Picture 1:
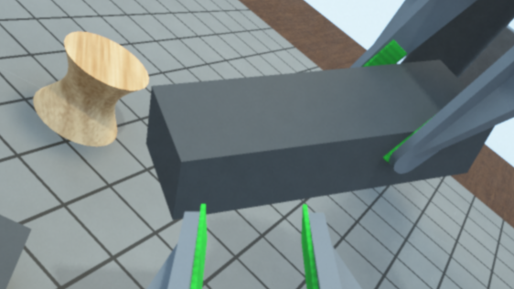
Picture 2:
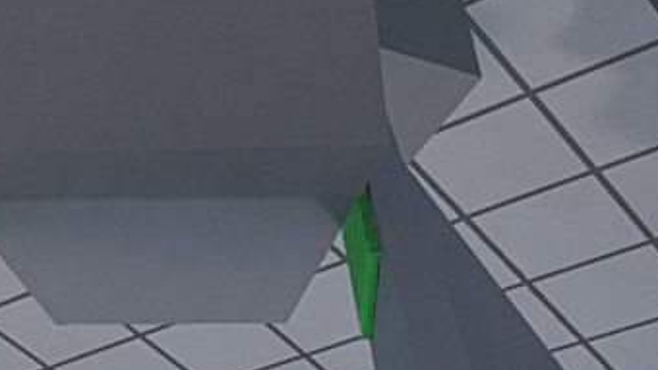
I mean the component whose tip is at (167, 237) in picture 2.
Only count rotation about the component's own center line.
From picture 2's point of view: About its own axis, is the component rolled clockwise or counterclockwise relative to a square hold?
Counterclockwise

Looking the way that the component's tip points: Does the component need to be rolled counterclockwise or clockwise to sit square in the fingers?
Clockwise
